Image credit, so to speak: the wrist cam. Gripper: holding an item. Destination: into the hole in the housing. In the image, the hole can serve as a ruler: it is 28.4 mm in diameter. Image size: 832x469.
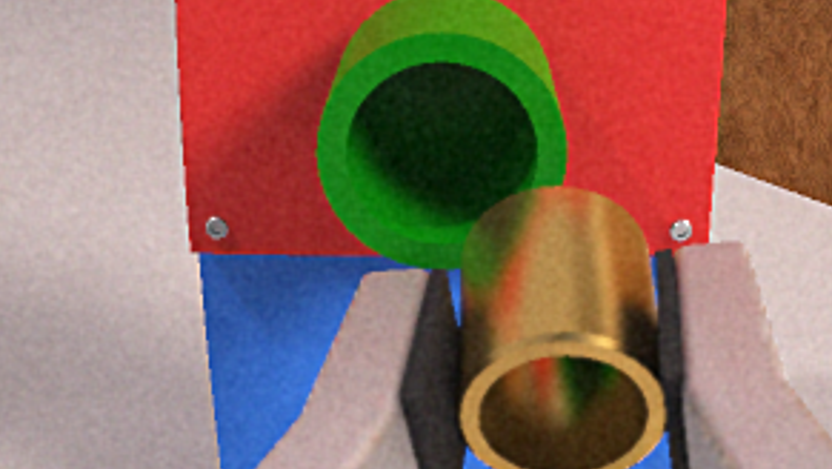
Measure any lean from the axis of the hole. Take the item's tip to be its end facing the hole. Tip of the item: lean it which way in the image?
Left
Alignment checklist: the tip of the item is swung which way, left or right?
right
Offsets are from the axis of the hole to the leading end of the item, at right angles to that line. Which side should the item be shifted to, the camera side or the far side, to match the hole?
The camera side, 13.9 mm.
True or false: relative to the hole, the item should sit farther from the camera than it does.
False
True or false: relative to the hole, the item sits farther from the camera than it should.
True
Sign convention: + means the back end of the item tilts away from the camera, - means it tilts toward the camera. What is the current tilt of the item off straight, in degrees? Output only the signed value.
+13
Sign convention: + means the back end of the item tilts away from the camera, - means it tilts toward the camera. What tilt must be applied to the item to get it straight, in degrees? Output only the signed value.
-13
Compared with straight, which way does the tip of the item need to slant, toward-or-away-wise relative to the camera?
Away from the camera
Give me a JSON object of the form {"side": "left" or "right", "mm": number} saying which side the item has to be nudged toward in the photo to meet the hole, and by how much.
{"side": "left", "mm": 15.0}
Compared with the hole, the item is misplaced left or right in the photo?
Right
